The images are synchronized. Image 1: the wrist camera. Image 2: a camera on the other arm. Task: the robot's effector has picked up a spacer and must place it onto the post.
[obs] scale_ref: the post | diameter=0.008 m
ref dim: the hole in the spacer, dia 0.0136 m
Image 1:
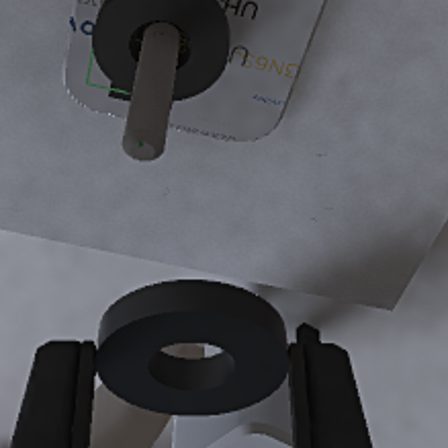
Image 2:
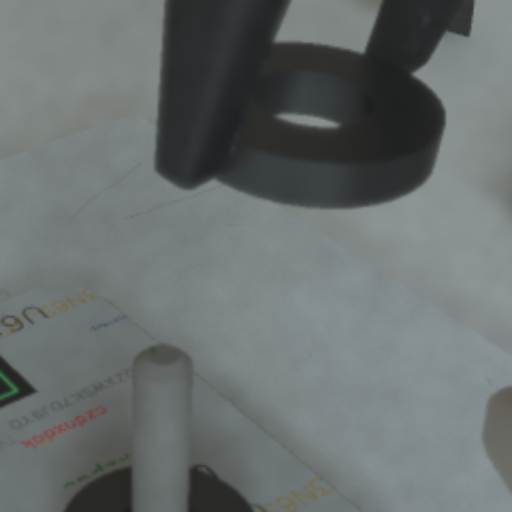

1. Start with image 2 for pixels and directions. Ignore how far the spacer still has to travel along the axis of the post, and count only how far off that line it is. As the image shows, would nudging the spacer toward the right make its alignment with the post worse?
Yes

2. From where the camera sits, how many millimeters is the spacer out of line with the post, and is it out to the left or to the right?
15.5 mm, to the right

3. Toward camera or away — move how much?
2.5 mm toward the camera.

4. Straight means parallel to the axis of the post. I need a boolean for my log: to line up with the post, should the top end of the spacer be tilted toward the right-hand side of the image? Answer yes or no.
no

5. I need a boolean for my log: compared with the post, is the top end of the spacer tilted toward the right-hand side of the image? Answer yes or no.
yes
